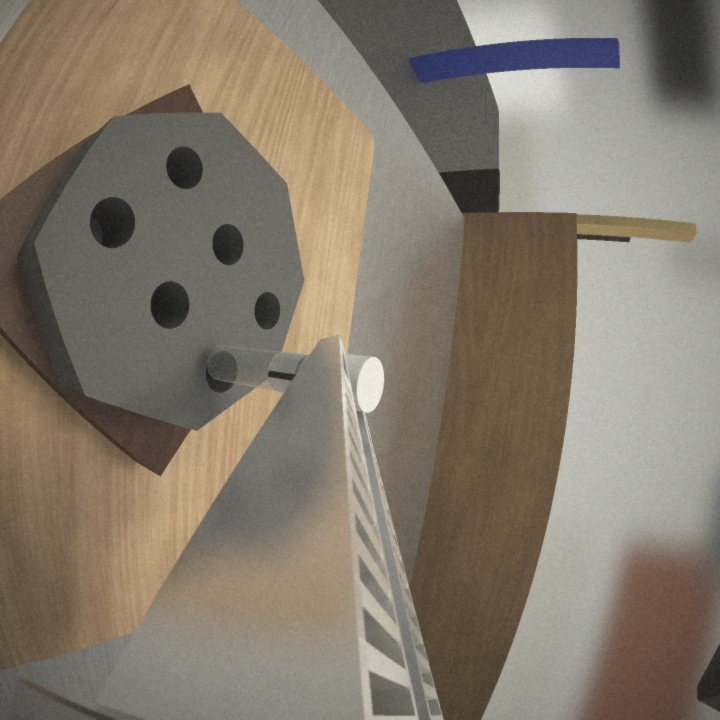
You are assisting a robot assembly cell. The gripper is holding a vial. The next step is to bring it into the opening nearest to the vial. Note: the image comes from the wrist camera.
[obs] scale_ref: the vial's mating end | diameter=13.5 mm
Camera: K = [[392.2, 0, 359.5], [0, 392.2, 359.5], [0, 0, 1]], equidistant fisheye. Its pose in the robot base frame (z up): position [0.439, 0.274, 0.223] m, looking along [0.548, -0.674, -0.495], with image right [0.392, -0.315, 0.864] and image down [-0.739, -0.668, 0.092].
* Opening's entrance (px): (222, 372)
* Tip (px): (218, 362)
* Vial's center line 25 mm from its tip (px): (263, 369)
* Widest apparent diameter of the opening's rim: 42 px
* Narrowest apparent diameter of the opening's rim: 31 px
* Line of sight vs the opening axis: 40.6°
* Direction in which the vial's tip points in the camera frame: [-0.86, -0.09, 0.49]
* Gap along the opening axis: 5.4 mm
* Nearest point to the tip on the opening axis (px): (230, 373)
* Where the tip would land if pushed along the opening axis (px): (210, 361)
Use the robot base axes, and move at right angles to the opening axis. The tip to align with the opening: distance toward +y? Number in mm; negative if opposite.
-7.9
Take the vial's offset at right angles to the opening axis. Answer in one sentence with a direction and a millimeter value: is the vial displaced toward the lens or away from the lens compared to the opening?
It is displaced 7.1 mm toward the lens.
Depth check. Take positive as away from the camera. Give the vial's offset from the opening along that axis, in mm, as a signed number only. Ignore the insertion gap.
-7.1
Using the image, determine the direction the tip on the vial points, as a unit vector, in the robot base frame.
[0.00, 0.00, -1.00]
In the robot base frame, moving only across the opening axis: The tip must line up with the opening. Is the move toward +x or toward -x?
+x
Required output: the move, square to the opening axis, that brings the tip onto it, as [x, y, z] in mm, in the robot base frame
[1.1, -7.9, 0.0]
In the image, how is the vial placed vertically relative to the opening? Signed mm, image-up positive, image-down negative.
+3.5 mm
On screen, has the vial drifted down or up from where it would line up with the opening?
Up
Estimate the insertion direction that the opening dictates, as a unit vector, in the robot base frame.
[0.00, 0.00, -1.00]
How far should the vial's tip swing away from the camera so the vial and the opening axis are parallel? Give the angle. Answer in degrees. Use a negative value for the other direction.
0.0
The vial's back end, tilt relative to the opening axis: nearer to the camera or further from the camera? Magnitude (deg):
0.0°
